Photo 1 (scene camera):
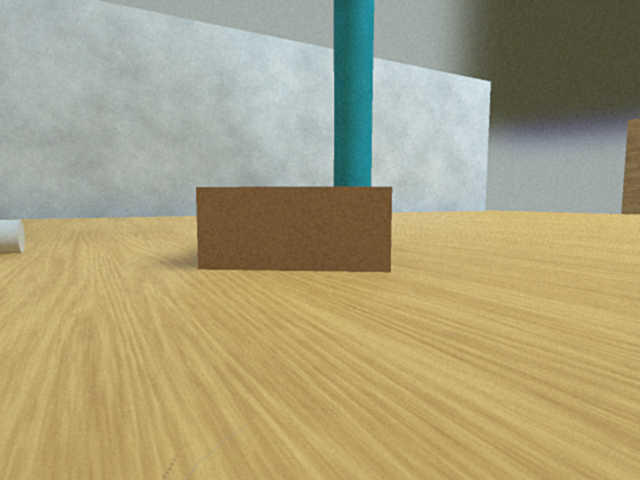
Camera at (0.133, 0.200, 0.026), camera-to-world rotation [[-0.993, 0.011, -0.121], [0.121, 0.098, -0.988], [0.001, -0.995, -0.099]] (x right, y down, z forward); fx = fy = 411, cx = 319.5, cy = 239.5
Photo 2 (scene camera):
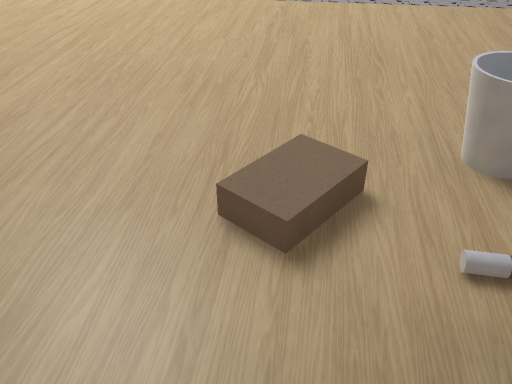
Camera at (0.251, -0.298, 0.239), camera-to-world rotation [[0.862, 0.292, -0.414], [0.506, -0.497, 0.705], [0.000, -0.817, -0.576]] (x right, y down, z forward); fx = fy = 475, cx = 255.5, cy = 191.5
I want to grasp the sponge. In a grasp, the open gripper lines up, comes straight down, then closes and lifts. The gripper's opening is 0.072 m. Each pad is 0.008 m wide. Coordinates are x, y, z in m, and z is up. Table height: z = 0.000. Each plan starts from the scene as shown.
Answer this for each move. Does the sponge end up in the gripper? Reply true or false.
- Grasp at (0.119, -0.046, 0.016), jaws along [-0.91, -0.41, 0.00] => false
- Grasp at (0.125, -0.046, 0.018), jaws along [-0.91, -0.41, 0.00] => false
